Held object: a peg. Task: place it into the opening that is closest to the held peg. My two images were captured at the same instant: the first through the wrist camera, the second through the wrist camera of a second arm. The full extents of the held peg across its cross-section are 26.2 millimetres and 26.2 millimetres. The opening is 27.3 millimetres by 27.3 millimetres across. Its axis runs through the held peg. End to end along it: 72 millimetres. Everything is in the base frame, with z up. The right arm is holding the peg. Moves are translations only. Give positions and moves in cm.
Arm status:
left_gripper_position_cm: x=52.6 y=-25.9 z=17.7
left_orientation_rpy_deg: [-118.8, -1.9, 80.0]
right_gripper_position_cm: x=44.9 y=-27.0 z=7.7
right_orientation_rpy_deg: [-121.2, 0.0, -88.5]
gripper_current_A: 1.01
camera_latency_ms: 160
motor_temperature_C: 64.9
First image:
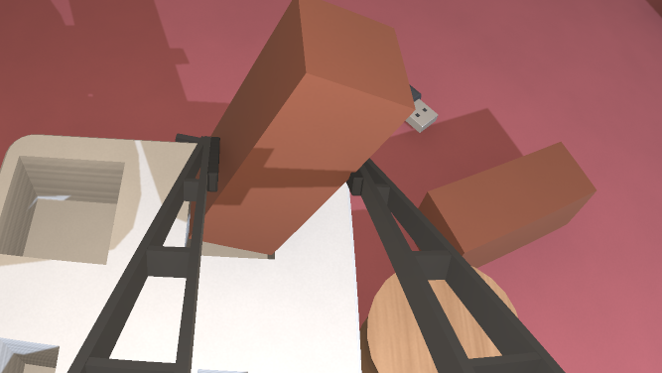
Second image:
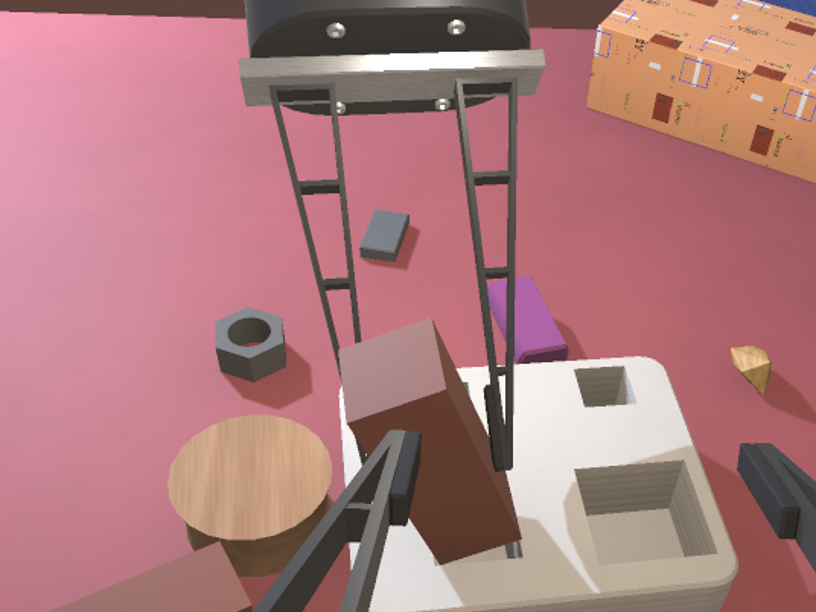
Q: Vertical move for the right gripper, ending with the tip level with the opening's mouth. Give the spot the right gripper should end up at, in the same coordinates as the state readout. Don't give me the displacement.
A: x=44.9 y=-27.0 z=7.2
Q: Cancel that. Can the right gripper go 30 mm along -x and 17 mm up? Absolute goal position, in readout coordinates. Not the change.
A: x=41.9 y=-27.0 z=9.4
